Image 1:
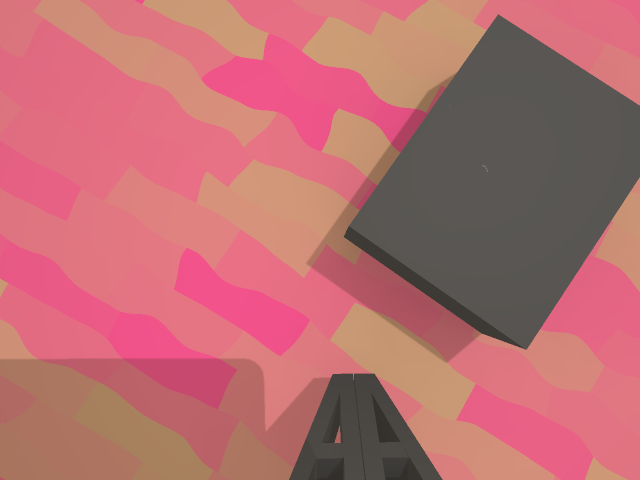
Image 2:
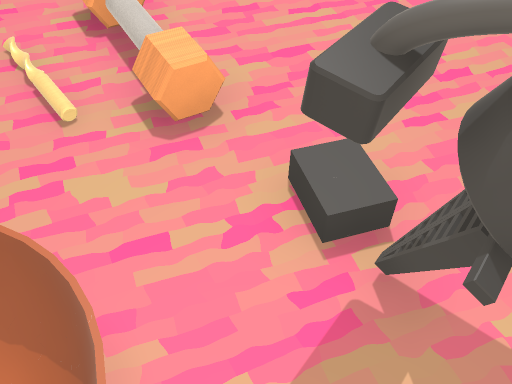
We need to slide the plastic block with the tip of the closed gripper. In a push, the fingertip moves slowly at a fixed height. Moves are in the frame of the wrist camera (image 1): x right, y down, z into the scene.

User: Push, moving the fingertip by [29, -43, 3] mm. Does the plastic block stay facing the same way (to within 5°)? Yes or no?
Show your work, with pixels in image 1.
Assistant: The push goes from [353, 388] to [472, 208].
In image 1, it goes mostly up.
The center of mass is at [489, 188]. Projected to the push's height, it's at [484, 190].
The push's line passes through the center of mass.
Pushing up, through the center of mass, slides it with almost no turn.
Answer: Yes
